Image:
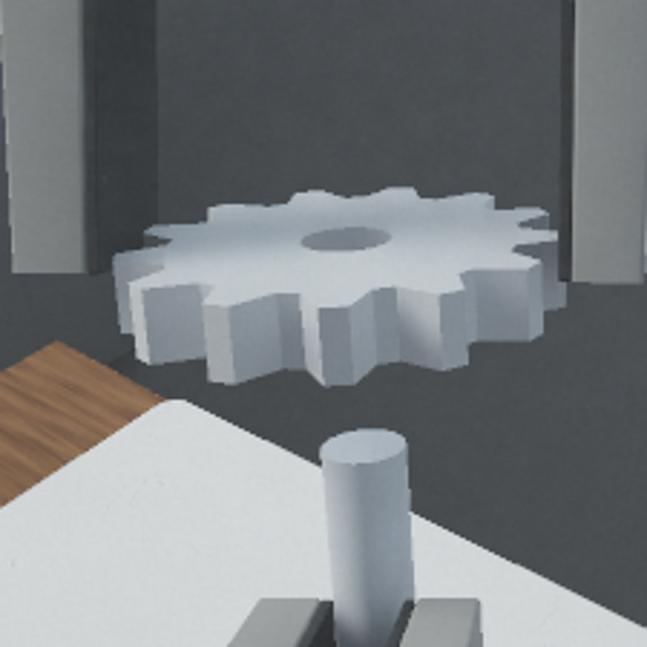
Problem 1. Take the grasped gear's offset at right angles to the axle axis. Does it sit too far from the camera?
No.
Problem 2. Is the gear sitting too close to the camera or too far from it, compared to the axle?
Too close
